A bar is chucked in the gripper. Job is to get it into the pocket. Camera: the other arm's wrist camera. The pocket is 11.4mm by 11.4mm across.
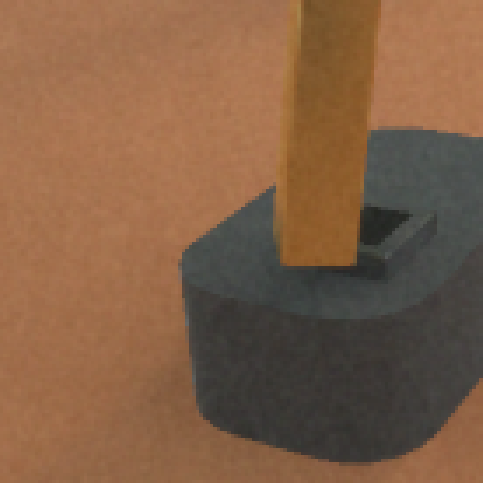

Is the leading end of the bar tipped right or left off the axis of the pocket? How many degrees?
Left, 7 degrees

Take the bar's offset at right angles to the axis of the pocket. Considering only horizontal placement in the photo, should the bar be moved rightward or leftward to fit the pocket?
It should be moved rightward.

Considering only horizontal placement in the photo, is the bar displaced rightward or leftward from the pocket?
It's displaced leftward.

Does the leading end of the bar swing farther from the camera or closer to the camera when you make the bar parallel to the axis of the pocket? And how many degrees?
Closer, 1 degree

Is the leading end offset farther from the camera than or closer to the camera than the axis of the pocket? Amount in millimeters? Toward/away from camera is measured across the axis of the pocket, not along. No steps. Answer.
Closer, 9.8 mm

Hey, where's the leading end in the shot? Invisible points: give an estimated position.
(313, 247)

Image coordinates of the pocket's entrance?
(359, 222)

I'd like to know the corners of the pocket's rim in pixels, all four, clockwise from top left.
(303, 232), (343, 200), (413, 213), (376, 246)

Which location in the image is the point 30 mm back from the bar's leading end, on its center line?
(332, 31)

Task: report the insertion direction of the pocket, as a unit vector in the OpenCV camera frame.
[0.01, 0.93, 0.37]

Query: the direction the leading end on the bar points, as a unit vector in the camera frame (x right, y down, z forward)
[-0.12, 0.92, 0.37]

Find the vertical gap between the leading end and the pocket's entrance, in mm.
1.4 mm

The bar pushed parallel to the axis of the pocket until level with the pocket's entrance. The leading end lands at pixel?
(314, 256)

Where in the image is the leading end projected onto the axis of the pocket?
(359, 213)
